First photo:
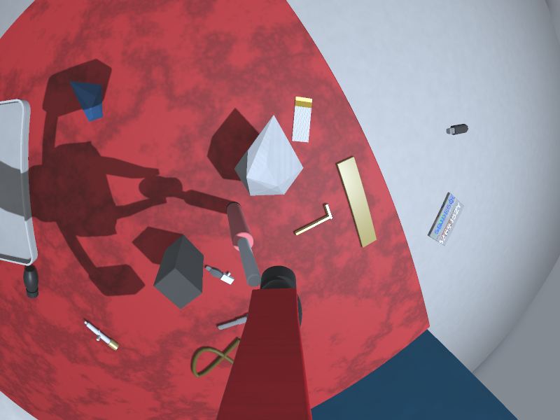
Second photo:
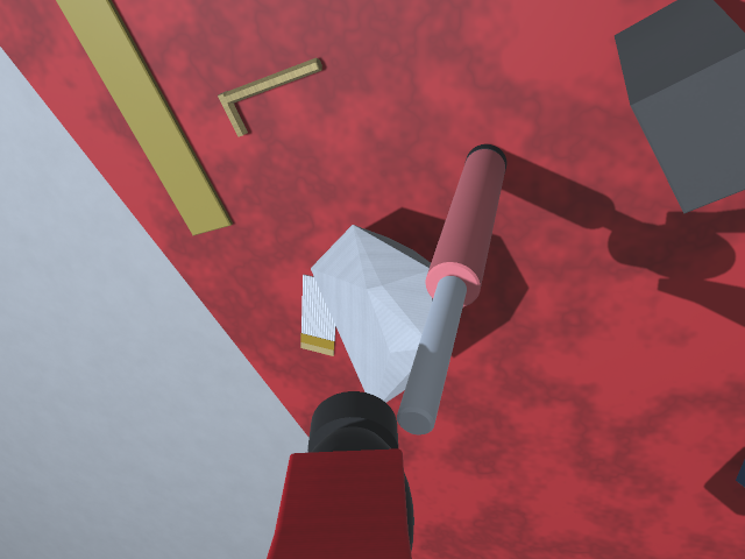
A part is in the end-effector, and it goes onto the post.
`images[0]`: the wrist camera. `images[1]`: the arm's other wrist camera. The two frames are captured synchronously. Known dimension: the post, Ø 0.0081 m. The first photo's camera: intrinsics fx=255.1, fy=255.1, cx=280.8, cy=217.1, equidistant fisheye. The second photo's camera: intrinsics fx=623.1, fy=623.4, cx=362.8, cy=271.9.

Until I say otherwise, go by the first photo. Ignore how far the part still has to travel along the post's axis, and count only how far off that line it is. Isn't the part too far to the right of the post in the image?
Yes
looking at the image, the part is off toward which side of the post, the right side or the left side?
the right side
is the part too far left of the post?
no
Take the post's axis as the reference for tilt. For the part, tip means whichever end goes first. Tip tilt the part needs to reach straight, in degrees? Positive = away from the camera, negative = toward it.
+3°
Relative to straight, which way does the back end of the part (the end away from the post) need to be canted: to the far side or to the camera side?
Camera side
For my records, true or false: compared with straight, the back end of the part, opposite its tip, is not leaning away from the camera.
False
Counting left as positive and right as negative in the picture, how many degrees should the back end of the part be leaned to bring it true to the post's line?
-16°
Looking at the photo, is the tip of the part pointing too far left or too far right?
It's pointing too far right.
